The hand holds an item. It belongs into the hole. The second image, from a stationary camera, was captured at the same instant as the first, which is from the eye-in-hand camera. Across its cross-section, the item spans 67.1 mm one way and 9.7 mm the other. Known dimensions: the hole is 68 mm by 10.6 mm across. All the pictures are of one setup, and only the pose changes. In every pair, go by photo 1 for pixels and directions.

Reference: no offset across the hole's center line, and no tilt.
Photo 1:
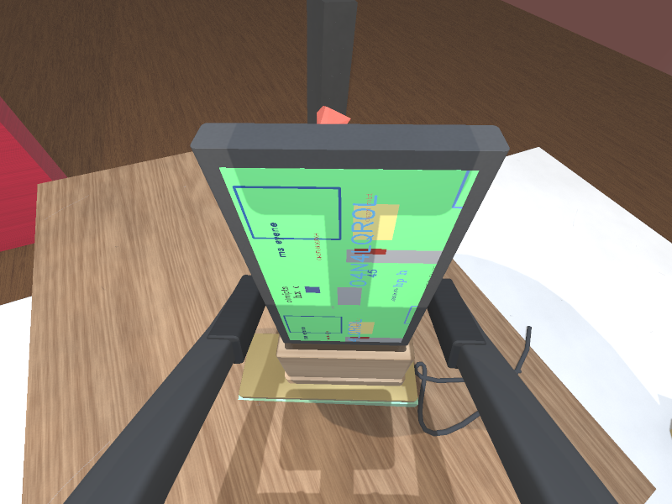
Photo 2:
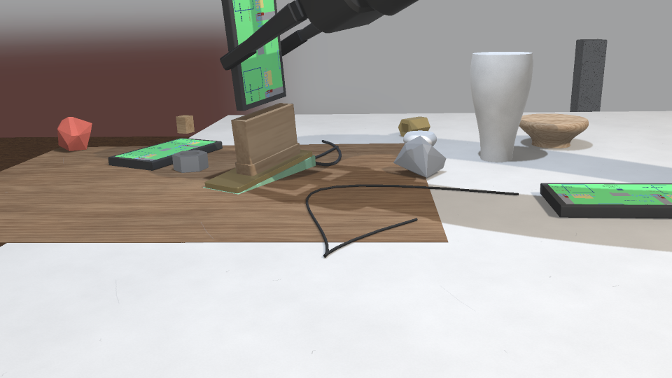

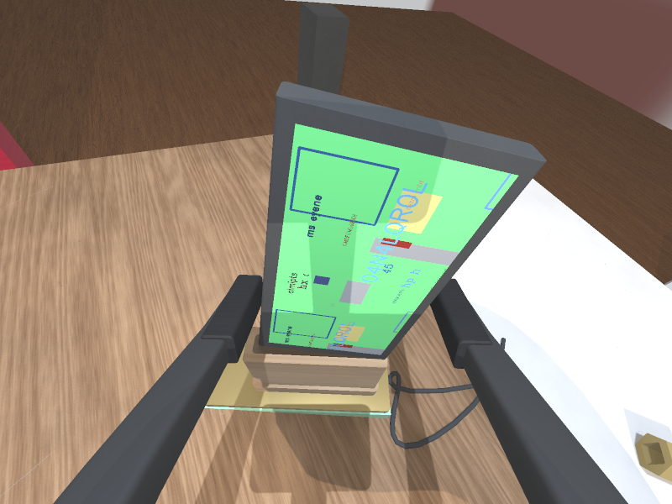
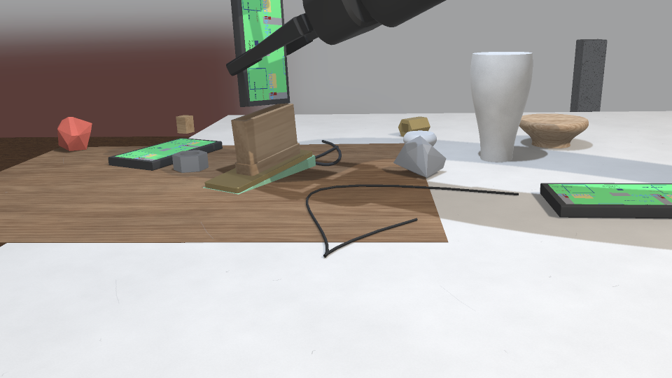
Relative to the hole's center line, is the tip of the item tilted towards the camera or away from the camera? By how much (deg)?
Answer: 5° towards
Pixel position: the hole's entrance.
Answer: (317, 346)
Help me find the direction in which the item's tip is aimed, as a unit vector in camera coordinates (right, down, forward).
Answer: [-0.23, 0.67, 0.70]

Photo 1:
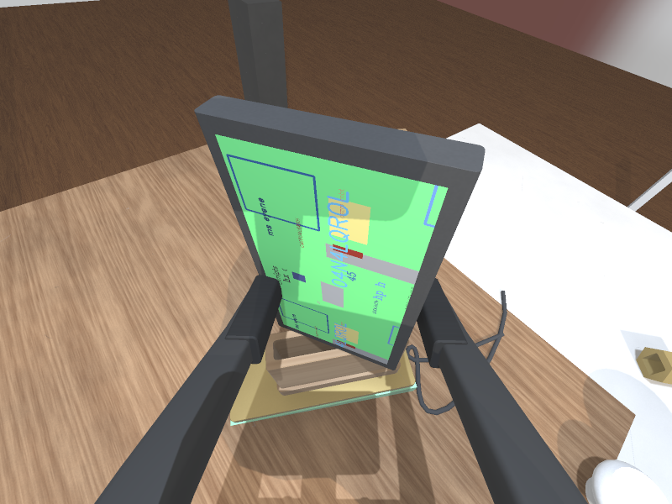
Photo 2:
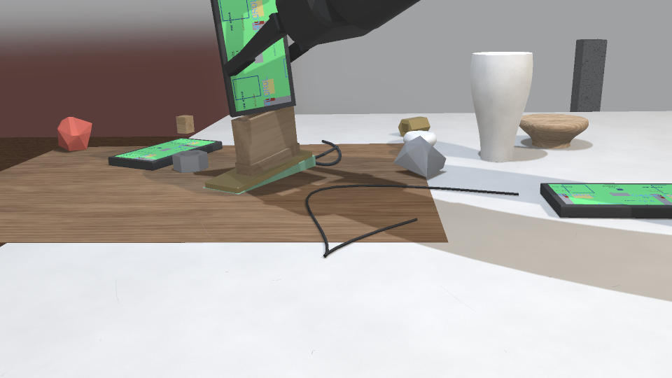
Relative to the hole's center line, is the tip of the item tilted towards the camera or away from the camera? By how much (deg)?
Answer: 2° towards
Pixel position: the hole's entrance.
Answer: (336, 338)
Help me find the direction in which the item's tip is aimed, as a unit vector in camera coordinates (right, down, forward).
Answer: [0.01, 0.63, 0.77]

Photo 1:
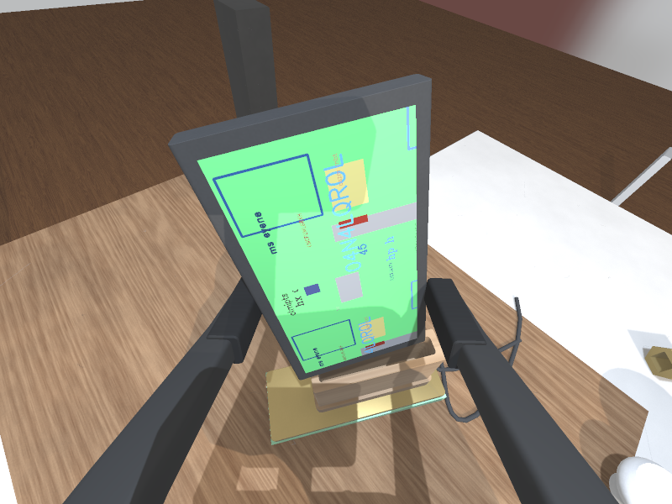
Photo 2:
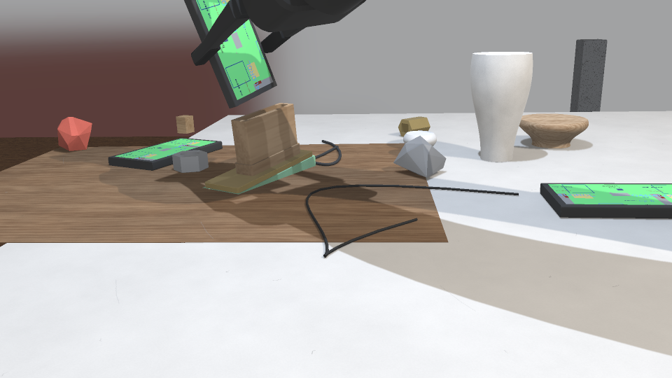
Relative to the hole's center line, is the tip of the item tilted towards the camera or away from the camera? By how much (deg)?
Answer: 10° towards
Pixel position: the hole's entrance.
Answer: (377, 358)
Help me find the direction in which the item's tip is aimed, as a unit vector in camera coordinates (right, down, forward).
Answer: [0.17, 0.75, 0.64]

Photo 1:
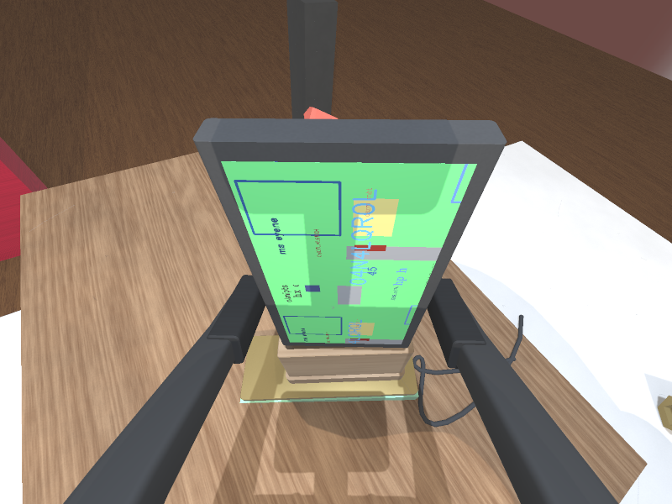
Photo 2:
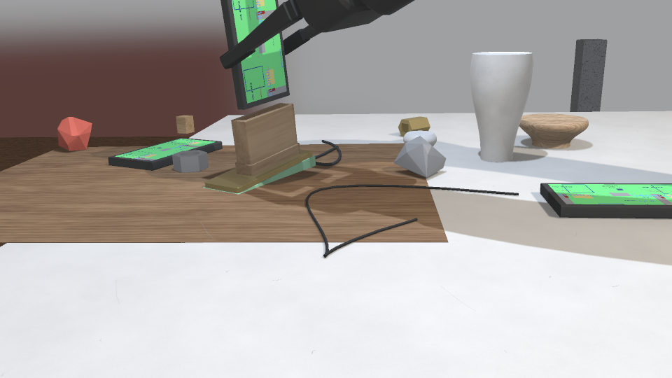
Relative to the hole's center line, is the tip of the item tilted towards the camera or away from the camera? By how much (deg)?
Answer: 2° towards
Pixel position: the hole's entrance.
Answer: (345, 338)
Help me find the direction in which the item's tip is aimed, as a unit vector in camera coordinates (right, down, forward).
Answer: [0.00, 0.62, 0.78]
